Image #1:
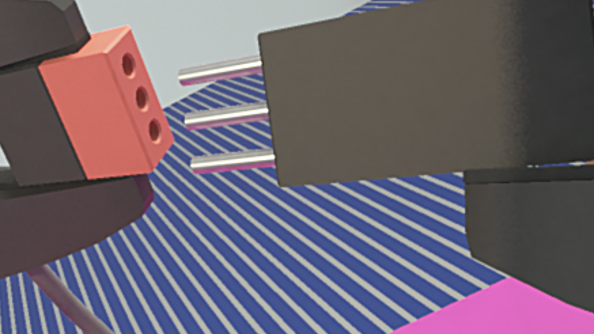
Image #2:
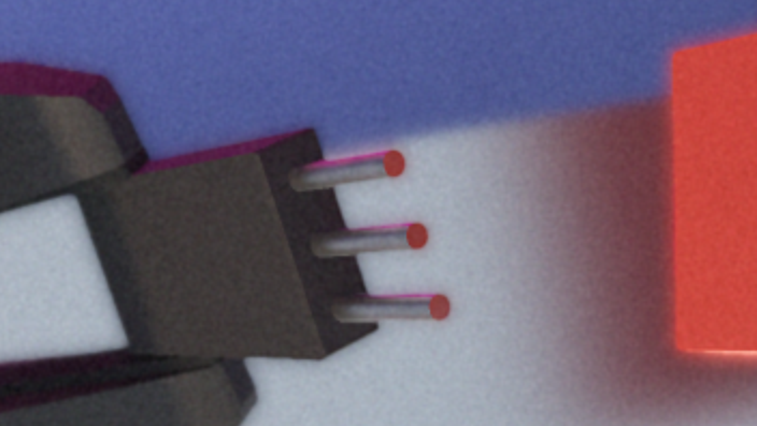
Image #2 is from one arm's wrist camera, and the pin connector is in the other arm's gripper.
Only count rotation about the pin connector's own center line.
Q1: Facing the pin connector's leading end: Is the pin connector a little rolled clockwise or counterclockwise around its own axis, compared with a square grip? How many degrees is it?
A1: 10° clockwise
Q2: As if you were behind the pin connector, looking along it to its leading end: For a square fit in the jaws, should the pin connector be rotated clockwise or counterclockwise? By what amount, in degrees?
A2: 10° clockwise
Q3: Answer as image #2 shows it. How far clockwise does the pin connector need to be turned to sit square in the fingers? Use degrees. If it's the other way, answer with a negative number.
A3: -10
